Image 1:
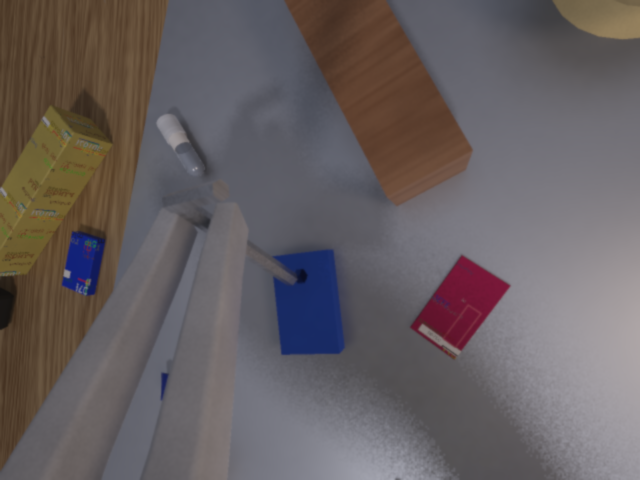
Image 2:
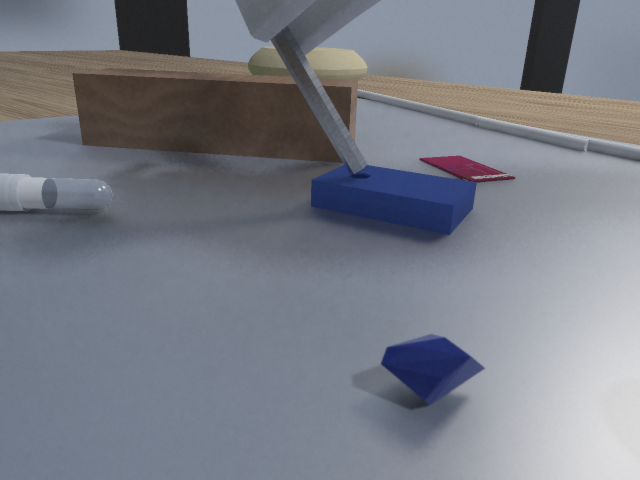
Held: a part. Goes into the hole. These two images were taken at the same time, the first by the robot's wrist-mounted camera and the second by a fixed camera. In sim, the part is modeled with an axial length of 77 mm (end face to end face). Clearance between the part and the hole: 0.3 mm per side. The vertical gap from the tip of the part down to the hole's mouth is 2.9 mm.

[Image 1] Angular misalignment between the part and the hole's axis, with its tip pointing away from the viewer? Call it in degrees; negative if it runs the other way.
-10.9

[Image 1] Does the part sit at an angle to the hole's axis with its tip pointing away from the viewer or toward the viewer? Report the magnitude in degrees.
10.9° toward

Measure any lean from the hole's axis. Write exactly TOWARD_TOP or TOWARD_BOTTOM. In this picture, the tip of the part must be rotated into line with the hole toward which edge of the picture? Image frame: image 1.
TOWARD_TOP

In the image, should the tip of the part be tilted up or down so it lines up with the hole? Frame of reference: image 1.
up

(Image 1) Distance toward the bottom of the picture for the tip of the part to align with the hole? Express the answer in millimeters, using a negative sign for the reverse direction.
-0.9

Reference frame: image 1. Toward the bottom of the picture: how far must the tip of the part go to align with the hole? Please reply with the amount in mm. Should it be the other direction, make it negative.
-0.9

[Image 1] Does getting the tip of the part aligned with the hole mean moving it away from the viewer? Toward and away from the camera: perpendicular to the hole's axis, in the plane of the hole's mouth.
No

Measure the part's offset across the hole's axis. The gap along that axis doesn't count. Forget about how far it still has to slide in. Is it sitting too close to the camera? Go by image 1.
No

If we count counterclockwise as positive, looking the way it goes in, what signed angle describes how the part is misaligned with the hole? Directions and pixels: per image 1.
-6.5°

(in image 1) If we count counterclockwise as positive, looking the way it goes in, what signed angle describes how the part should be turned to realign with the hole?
6.5°
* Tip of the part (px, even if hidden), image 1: (292, 279)
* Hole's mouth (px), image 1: (299, 276)
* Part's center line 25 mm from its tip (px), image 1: (260, 258)
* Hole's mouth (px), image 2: (359, 175)
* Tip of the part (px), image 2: (359, 170)
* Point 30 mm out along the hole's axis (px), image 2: (364, 94)
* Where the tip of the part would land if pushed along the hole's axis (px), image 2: (358, 178)
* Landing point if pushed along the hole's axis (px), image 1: (294, 279)

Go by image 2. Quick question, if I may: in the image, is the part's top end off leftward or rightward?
It is off 32.9° leftward.

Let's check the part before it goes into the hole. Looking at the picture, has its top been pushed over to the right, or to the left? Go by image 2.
Left

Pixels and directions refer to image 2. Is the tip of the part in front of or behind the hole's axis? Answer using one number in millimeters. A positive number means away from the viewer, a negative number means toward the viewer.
-3.6

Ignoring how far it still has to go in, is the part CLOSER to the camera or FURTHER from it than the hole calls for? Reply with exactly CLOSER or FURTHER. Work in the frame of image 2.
CLOSER
